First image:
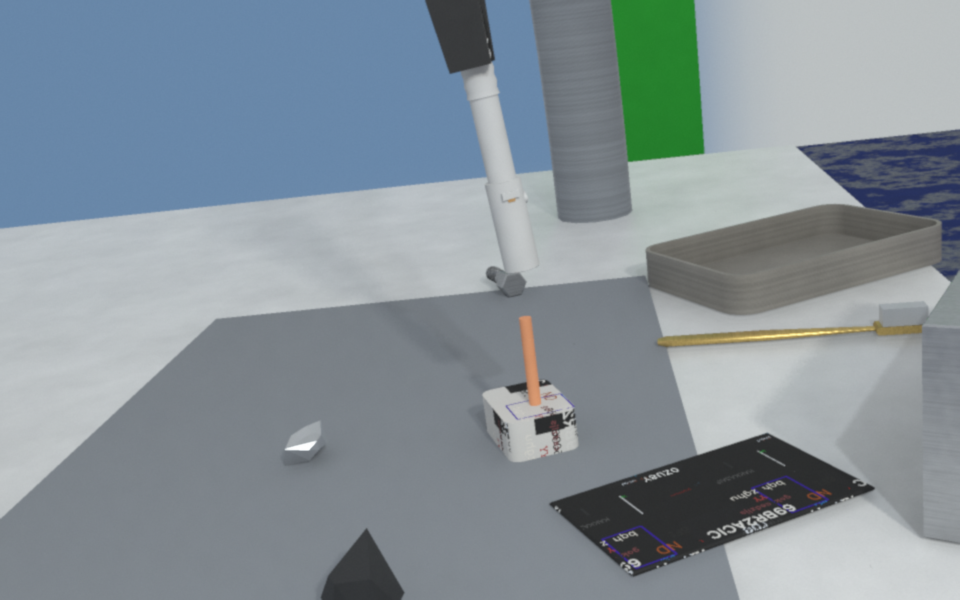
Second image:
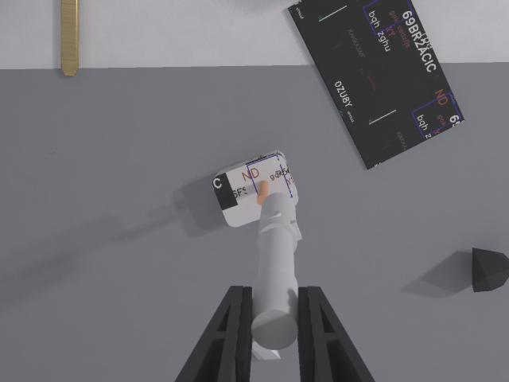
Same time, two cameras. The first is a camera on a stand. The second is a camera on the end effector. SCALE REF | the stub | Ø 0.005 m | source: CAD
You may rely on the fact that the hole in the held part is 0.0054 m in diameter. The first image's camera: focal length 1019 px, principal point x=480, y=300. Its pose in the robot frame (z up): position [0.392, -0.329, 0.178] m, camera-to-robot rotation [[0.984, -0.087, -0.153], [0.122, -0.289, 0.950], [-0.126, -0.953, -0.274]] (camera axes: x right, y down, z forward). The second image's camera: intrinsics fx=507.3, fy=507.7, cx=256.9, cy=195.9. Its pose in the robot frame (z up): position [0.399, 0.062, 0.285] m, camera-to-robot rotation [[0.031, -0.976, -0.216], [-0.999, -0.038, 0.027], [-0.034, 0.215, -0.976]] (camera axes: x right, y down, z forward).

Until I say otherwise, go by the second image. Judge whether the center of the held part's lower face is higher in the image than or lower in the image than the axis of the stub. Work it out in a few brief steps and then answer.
Leading end at x=278, y=208, stub at x=262, y=200
Gap along the axis ≈ 22.9 mm
Pushed straight on, it lands at x=278, y=196
Its miss has a component of 4.1 px toward the top of the picture
Scale that way ≈ 2.1 px/mm
Offset = 4.1 / 2.1 = 2.0 mm
So: Higher

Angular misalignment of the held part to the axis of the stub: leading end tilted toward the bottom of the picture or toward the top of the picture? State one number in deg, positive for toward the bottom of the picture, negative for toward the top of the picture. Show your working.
Leading end at x=278, y=208
50 mm back along its center line: x=276, y=259
If it were straight, that would be at x=279, y=244
The difference has a component of 15.1 px toward the bottom of the picture
At about 2.93 px/mm, that's 15.1 / 2.93 = 5.2 mm
Its tail end leans asin(5.2 / 50) = 6° that way, so its leading end points toward the top of the picture
So: -6

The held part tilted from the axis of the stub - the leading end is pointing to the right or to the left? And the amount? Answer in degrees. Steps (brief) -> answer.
Leading end at x=278, y=208
50 mm back along its center line: x=276, y=259
If it were straight, that would be at x=279, y=244
The difference has a component of 2.4 px to the left
At about 3.07 px/mm, that's 2.4 / 3.07 = 0.8 mm
Its tail end leans asin(0.8 / 50) = 1° that way, so its leading end points to the right
So: Right, 1°

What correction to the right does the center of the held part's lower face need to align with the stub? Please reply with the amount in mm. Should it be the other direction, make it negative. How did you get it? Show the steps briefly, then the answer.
Leading end at x=278, y=208, stub at x=262, y=200
Gap along the axis ≈ 22.9 mm
Pushed straight on, it lands at x=278, y=196
Its miss has a component of 16.1 px to the right
Scale that way ≈ 2.15 px/mm
Offset = 16.1 / 2.15 = 7.5 mm
So: -7.5

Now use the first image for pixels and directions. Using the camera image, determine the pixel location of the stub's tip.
x=525, y=317

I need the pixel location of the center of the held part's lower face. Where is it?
x=522, y=268

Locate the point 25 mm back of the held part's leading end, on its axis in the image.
x=508, y=206

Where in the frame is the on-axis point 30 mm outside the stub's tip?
x=516, y=246

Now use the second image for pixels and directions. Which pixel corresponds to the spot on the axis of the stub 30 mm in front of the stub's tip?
x=260, y=216

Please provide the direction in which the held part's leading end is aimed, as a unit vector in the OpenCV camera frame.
[0.05, -0.31, 0.95]

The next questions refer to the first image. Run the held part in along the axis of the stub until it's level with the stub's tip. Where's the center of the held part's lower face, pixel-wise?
x=528, y=323

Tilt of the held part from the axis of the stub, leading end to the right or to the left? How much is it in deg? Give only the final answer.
Right, 6°

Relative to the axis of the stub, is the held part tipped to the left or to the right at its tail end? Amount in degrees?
Left, 6°
